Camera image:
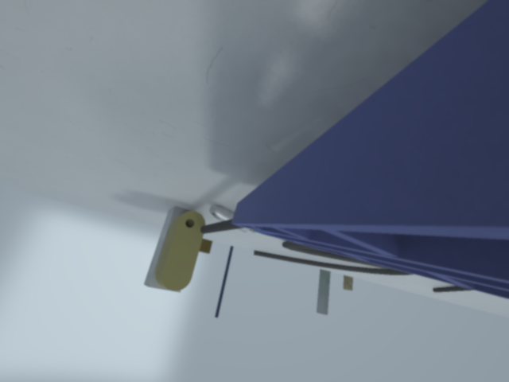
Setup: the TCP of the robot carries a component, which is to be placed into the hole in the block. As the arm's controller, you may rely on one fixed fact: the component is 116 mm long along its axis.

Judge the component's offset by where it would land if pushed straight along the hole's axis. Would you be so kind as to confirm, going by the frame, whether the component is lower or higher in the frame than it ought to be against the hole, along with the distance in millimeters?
Lower, 8 mm
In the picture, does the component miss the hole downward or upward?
It misses downward in the picture.
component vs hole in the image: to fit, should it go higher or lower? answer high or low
high
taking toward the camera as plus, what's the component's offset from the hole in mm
-9 mm
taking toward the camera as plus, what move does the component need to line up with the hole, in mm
+9 mm
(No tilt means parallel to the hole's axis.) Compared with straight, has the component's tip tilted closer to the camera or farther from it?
Farther from the camera.
